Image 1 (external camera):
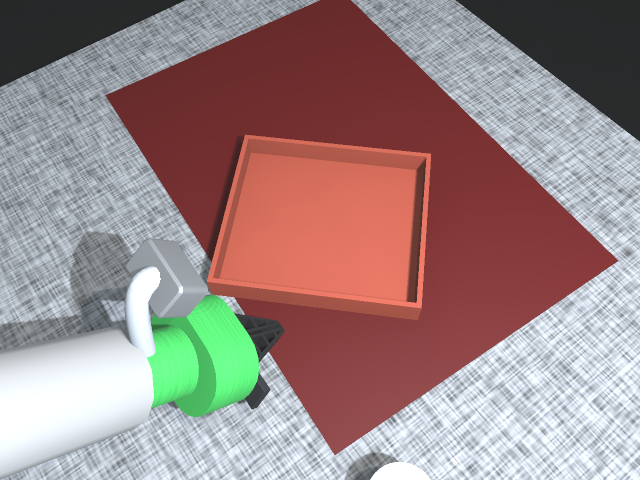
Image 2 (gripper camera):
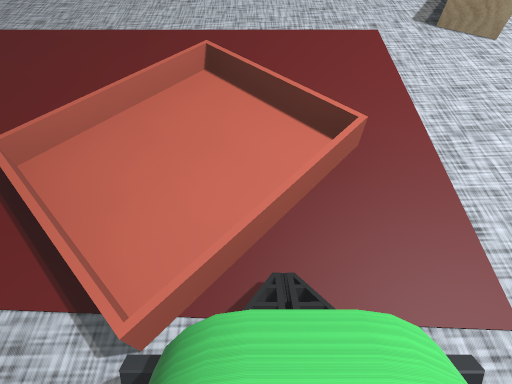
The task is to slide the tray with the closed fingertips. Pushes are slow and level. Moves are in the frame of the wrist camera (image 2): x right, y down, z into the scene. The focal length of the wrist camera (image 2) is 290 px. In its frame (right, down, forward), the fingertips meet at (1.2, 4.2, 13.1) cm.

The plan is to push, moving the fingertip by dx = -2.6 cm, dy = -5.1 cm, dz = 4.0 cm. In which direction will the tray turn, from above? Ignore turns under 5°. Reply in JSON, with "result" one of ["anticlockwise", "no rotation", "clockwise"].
{"result": "anticlockwise"}
